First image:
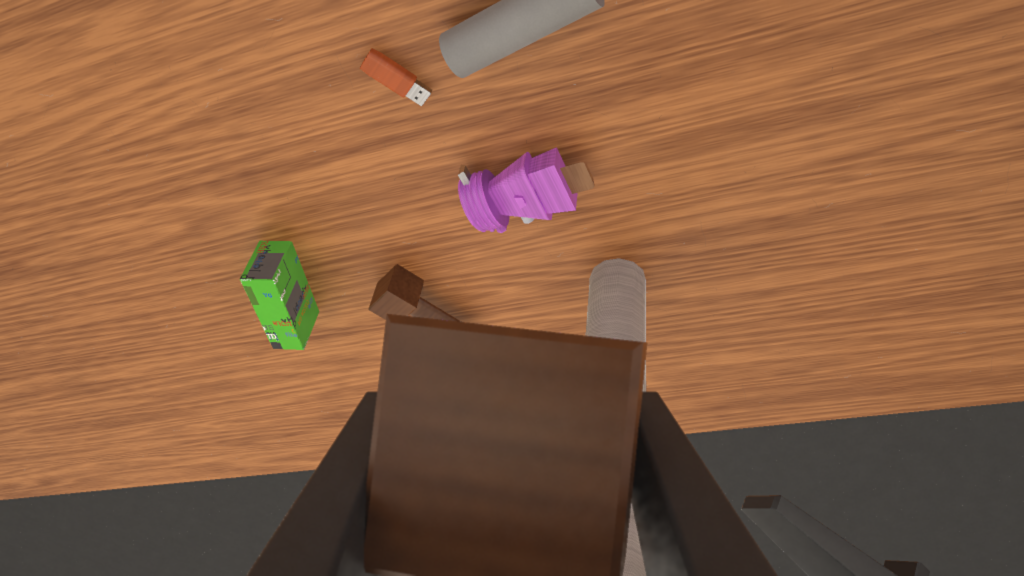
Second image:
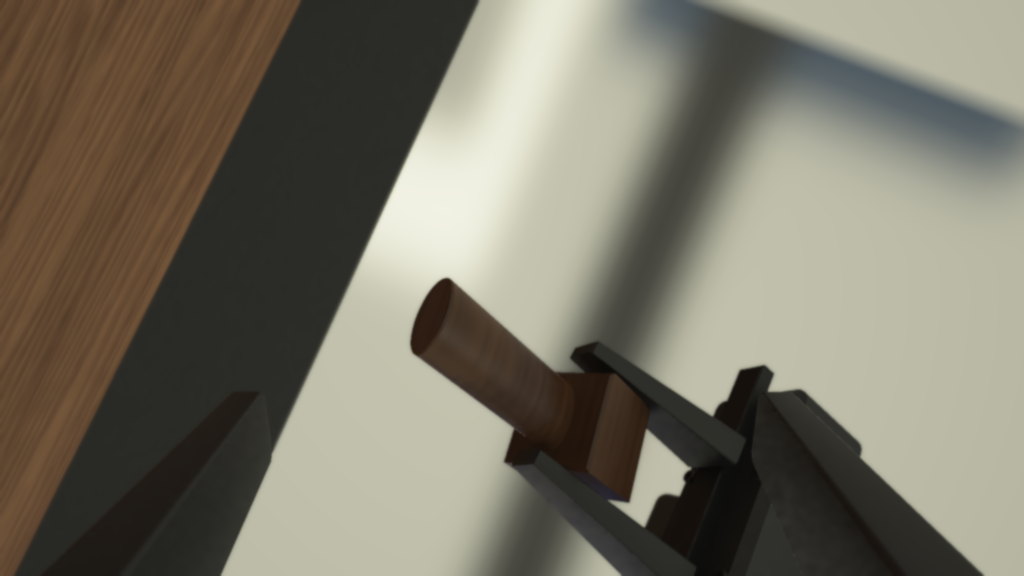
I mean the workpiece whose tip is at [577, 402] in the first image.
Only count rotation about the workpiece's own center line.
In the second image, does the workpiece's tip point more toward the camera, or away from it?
toward
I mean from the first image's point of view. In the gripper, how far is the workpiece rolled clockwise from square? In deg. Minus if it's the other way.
+6
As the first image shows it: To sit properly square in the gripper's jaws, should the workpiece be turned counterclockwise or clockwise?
counterclockwise
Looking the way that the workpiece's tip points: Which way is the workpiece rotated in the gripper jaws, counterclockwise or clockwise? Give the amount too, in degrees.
6° clockwise
